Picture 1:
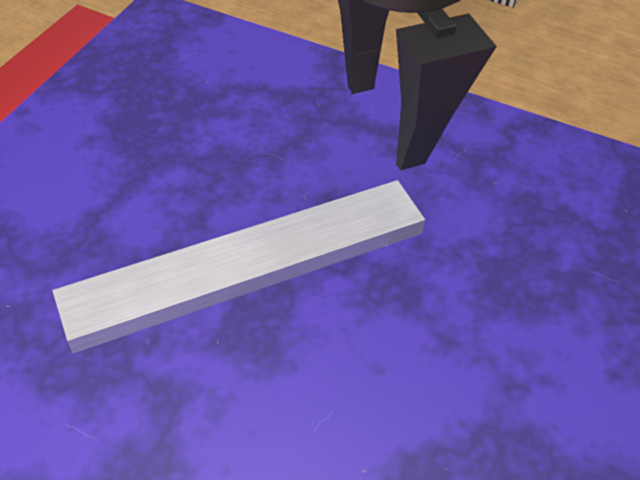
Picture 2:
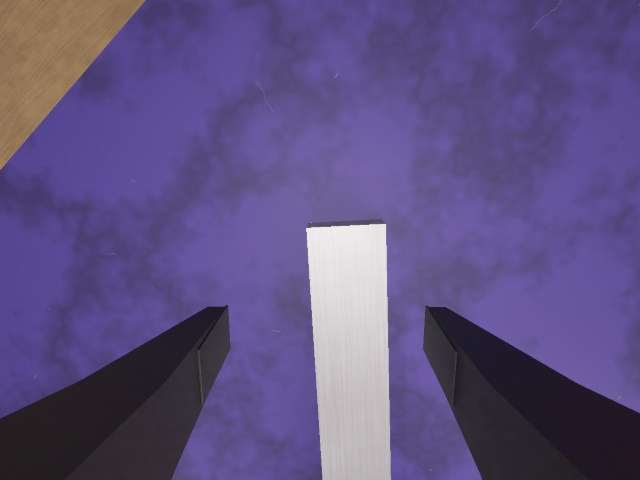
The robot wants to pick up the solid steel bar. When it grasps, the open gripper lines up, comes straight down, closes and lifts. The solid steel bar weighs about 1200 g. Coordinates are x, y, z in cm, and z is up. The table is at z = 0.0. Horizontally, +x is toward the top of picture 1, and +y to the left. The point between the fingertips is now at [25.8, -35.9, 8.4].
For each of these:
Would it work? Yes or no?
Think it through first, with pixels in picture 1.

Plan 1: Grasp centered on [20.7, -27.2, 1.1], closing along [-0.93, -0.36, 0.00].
Open fingertips: [232, 219] and [264, 296]
Their height above the table: 1.1 cm
Way in: clear.
The fingers overlap it by 0.4 cm from their tips.
Width at the pads: 4.1 cm
Once gripped, the pads press on it head-on.
Weight: about 1200 g
Center of mass: [247, 260], 0.0 cm horizontally from the middle of where it's gripped
The pads can hold that.
Answer: Yes
